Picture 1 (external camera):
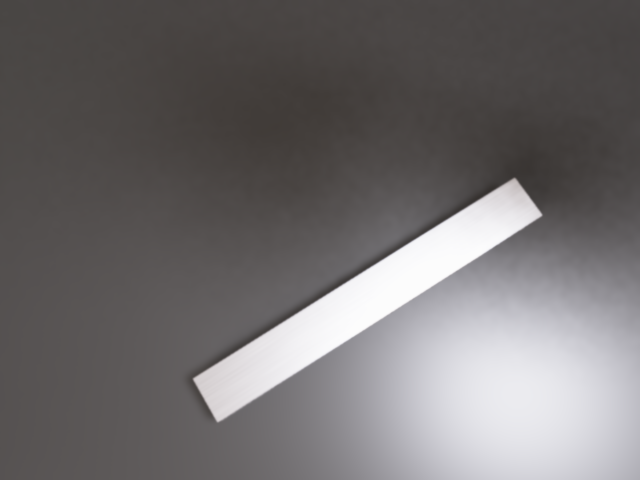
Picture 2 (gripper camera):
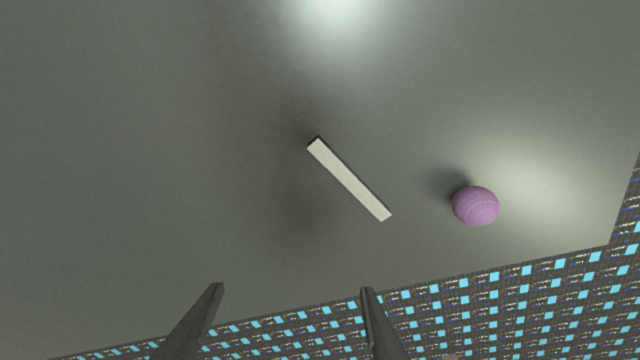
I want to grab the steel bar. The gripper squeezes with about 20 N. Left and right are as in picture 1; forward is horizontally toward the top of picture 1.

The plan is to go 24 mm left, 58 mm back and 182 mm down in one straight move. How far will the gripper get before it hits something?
All the way
